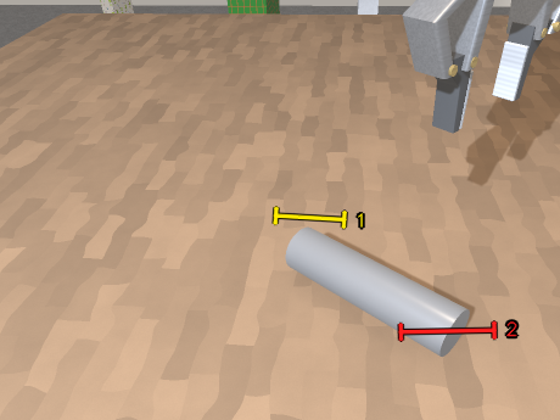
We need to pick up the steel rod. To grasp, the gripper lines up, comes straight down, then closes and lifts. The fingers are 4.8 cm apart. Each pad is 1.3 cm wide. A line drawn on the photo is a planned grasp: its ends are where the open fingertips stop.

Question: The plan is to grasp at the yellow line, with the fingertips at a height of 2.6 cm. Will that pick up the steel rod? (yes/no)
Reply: no
